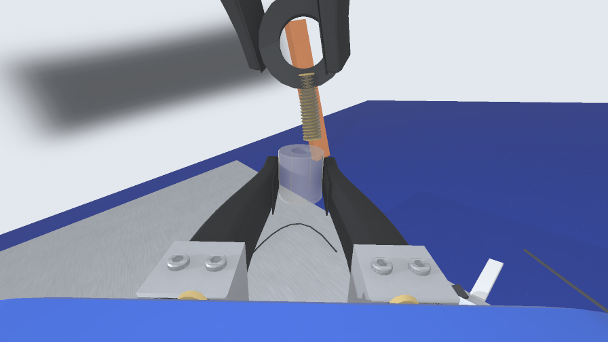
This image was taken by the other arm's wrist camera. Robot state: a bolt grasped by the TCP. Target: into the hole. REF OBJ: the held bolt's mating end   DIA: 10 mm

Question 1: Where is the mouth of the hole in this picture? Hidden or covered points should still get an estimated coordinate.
(301, 150)

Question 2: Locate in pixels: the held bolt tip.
(312, 139)

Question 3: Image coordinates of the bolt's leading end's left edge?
(303, 139)

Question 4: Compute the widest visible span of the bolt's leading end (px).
18

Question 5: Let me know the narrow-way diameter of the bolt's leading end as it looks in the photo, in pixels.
4

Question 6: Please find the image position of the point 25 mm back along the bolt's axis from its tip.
(307, 88)

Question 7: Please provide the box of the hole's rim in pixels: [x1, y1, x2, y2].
[291, 147, 311, 153]

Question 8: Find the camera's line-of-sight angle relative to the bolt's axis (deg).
78

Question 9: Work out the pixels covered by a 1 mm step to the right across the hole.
1.9

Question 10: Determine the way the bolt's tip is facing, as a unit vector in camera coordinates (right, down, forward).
[0.11, 0.94, 0.33]

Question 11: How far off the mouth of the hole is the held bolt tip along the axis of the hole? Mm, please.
5.4 mm

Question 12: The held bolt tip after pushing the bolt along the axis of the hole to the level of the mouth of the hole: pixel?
(312, 149)

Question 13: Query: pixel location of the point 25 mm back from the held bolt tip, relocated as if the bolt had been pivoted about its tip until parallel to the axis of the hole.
(314, 88)

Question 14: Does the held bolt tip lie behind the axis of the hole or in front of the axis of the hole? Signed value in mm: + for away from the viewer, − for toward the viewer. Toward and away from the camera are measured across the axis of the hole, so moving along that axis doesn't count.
3.0

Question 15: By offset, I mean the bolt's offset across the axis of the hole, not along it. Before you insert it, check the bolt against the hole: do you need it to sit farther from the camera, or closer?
Closer

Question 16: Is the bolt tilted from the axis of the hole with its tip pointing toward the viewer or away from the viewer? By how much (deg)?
3° toward

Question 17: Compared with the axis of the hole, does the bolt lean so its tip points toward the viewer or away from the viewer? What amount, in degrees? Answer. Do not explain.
3° toward

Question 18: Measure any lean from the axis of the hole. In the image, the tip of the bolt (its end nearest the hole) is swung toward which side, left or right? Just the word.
right

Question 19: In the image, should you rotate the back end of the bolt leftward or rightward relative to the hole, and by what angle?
Rightward, 7°
